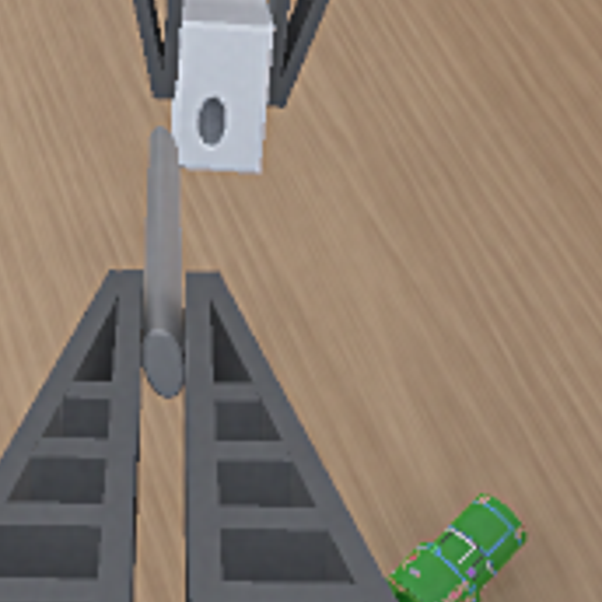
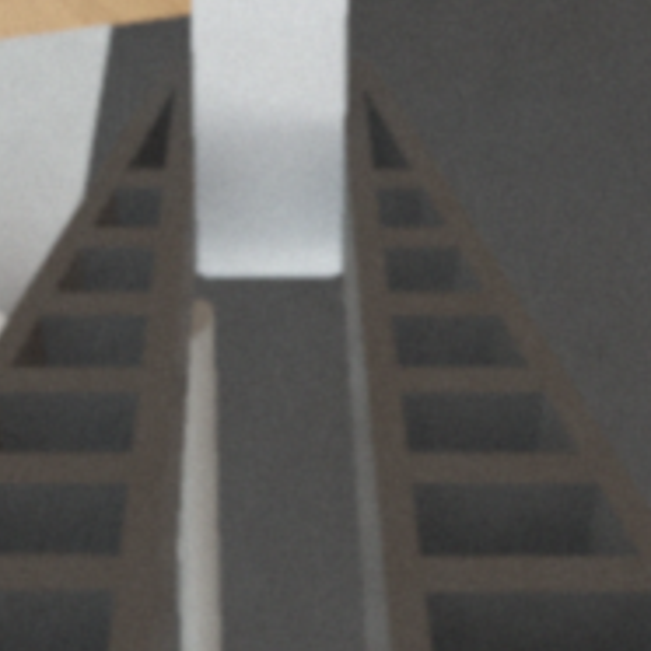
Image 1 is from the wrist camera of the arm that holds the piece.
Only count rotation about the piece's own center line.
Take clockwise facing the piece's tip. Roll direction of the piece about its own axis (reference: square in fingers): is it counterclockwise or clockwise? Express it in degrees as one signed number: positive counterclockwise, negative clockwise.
-12

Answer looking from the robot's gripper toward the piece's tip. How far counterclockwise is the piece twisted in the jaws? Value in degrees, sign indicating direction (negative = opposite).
+12

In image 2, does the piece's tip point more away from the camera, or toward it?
toward
